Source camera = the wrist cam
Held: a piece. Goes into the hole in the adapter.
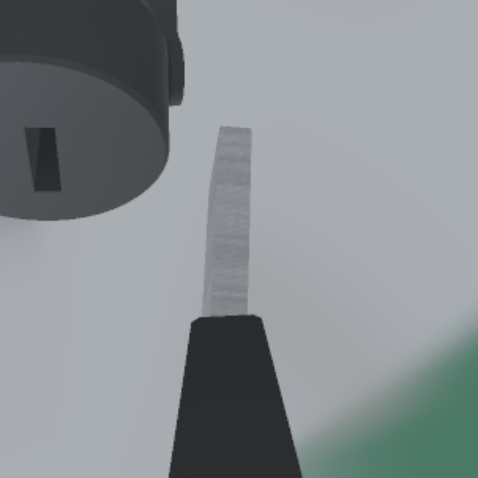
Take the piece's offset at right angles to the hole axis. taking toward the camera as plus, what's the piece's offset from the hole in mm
+9.9 mm

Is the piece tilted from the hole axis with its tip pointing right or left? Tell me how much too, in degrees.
right, 5°

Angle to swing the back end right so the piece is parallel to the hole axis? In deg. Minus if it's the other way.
+5

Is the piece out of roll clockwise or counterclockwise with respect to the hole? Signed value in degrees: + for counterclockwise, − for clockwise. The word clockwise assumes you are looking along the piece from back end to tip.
0

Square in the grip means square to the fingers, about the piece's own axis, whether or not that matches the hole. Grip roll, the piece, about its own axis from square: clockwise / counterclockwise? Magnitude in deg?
clockwise, 7°

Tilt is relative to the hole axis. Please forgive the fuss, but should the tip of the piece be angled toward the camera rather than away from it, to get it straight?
No

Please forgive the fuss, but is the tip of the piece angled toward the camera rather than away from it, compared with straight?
Yes

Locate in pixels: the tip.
[229, 160]

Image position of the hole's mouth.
[43, 161]

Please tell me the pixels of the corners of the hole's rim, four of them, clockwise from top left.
[23, 127], [54, 127], [61, 192], [34, 191]

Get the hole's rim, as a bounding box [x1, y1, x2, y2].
[23, 127, 61, 192]

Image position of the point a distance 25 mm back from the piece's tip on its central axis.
[223, 303]

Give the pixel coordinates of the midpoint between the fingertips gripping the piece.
[228, 355]

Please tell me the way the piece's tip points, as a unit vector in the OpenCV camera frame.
[0.06, -0.78, 0.62]

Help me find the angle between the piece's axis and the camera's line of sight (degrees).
57°

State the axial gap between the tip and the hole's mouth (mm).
6.2 mm

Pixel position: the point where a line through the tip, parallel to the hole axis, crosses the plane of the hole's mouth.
[226, 130]
